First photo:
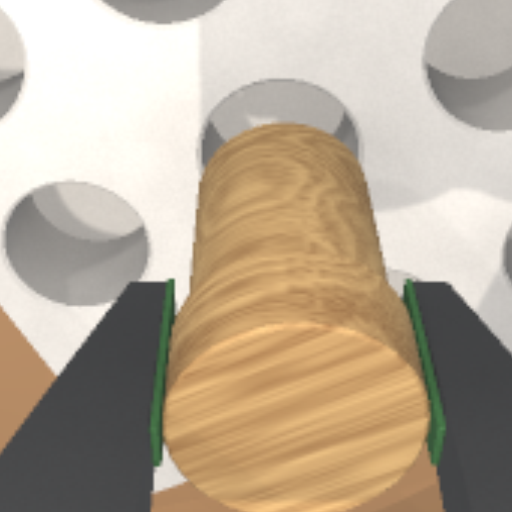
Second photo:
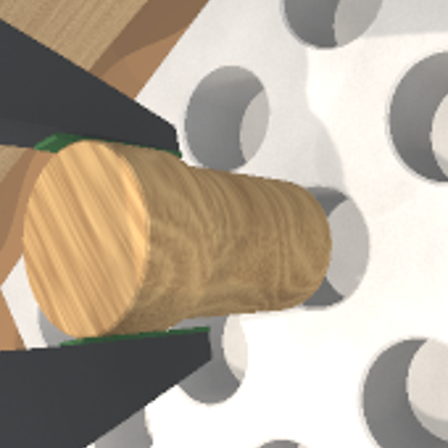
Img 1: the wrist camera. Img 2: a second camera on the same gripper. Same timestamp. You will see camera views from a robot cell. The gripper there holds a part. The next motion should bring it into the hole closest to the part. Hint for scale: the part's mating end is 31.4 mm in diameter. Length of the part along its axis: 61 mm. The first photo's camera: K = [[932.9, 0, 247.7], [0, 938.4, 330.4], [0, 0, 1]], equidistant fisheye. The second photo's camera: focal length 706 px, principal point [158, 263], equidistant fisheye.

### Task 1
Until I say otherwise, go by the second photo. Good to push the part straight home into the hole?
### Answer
Yes. It's lined up and straight, so slide it straight in.
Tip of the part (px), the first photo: [283, 199]
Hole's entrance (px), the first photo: [280, 156]
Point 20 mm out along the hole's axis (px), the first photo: [283, 207]
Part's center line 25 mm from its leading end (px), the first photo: [287, 277]
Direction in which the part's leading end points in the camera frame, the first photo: [0.00, -0.62, 0.79]
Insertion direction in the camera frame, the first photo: [0.00, -0.62, 0.79]
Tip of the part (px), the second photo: [275, 245]
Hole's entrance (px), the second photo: [313, 246]
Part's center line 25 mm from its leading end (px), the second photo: [208, 243]
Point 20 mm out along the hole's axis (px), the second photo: [269, 245]
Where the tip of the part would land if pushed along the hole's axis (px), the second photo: [313, 246]
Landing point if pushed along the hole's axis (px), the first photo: [280, 156]
